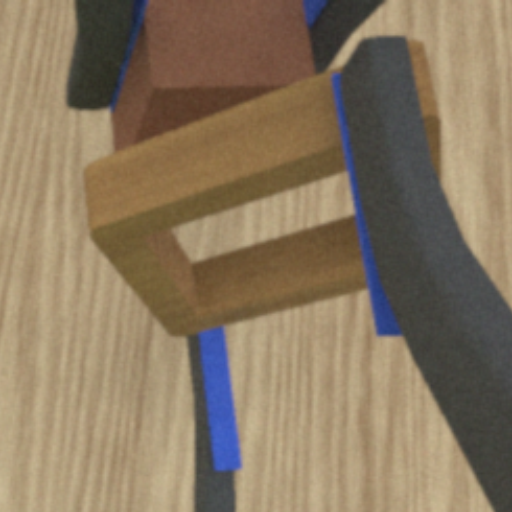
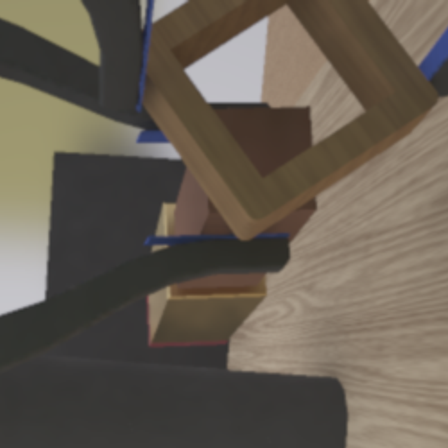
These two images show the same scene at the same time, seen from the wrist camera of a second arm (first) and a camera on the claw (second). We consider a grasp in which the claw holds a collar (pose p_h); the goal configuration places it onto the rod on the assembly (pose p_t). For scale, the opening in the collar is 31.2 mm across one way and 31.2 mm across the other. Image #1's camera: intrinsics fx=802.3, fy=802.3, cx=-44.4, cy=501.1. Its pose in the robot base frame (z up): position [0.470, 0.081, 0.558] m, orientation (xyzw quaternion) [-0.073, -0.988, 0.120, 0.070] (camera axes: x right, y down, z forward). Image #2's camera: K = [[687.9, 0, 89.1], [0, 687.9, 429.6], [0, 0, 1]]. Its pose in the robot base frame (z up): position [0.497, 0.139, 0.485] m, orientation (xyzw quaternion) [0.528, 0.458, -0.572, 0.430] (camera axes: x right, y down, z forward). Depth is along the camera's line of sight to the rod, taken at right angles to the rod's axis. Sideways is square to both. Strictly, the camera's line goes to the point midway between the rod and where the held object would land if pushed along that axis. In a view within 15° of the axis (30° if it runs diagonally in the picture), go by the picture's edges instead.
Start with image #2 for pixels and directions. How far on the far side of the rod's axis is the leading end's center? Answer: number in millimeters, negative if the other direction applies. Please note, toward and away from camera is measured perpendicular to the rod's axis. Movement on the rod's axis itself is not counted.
7.1
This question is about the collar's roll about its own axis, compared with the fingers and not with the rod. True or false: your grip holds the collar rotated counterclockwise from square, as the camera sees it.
True
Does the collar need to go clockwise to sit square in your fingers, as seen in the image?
Yes
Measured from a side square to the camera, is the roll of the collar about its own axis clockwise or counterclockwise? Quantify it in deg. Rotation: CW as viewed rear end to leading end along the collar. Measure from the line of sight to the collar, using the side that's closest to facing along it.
32 deg clockwise
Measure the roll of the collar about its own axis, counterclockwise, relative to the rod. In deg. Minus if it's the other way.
32
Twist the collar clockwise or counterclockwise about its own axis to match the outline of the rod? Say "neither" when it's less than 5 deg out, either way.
clockwise
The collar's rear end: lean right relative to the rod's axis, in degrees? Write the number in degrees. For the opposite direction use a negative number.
0
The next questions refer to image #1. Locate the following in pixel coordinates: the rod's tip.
[208, 141]
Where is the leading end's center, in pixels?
[265, 189]
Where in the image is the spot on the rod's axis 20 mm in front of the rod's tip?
[223, 255]
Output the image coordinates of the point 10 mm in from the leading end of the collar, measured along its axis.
[273, 247]
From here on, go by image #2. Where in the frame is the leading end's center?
[268, 102]
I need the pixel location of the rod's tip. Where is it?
[259, 159]
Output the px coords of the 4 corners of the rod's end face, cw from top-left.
[203, 109], [310, 106], [317, 209], [208, 213]
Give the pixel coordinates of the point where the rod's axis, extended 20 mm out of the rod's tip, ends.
[285, 108]
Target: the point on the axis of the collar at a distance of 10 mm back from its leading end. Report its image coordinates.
[281, 73]
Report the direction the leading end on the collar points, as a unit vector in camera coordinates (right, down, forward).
[0.01, 0.09, 1.00]
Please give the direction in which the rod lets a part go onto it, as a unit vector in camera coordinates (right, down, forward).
[0.01, 0.09, 1.00]
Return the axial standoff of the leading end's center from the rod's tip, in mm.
8.8
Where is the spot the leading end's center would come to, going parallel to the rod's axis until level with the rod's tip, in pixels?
[258, 124]
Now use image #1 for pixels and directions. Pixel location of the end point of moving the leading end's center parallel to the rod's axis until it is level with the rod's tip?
[258, 140]
